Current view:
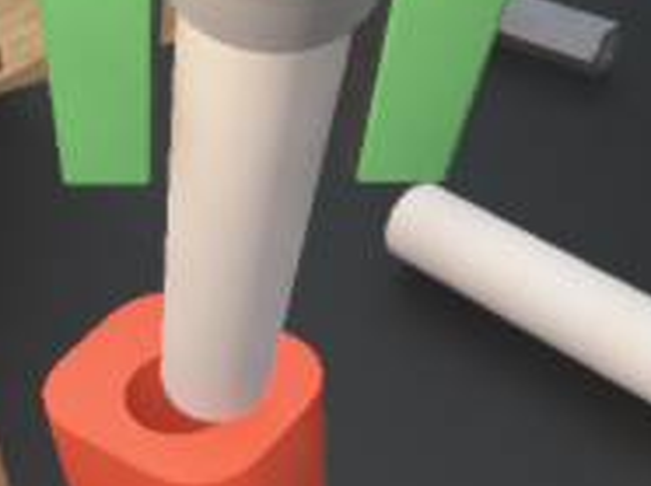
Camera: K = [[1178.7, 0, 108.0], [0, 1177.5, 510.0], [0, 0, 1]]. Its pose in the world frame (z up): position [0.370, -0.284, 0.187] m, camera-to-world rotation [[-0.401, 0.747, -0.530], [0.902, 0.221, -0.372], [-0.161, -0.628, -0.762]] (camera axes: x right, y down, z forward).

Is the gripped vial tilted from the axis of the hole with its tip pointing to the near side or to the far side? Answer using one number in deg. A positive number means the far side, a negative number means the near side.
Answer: 20
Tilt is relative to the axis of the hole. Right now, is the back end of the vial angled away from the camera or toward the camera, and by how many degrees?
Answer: Toward the camera, 20 degrees
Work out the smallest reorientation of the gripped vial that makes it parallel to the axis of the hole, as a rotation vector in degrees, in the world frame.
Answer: [15, -15, 0]
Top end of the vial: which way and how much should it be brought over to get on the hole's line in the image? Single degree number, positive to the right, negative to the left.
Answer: -6°
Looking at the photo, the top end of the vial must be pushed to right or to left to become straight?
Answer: left
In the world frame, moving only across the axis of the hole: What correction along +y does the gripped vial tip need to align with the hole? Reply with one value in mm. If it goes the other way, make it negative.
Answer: -5.4
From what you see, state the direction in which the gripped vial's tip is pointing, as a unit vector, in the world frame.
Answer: [-0.25, -0.25, -0.93]
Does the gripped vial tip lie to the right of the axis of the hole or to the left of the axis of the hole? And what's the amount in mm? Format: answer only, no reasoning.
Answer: Right, 5.5 mm
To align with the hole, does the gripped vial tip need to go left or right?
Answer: Left
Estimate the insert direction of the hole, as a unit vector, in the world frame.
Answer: [0.00, 0.00, -1.00]
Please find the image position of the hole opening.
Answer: (183, 390)
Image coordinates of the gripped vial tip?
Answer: (215, 375)
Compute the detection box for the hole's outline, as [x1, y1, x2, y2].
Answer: [123, 349, 243, 435]
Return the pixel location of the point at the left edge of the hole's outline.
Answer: (123, 399)
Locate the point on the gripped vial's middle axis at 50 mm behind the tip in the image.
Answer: (241, 189)
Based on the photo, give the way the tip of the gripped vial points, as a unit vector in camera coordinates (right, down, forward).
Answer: [0.02, 0.34, 0.94]
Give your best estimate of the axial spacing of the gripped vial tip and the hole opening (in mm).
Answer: 3.5 mm
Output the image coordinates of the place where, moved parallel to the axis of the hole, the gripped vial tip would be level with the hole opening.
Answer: (217, 390)
